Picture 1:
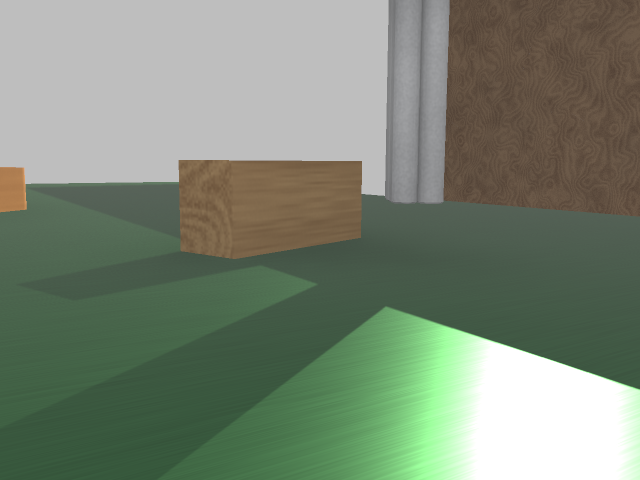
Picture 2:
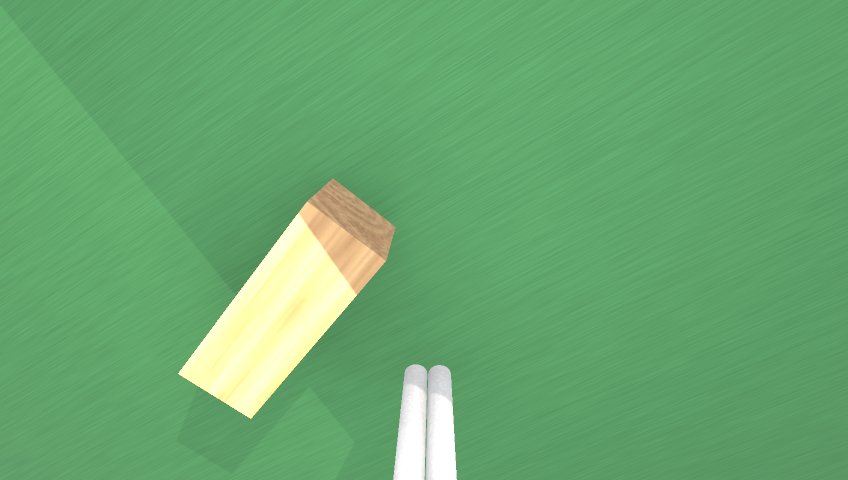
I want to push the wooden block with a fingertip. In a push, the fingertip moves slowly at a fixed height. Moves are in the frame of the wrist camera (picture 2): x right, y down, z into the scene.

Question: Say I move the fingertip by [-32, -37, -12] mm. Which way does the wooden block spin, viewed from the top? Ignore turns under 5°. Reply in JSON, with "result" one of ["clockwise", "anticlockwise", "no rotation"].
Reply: {"result": "anticlockwise"}

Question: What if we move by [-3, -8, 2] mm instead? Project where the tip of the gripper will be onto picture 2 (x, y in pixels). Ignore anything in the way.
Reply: [418, 364]

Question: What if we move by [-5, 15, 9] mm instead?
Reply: [409, 432]
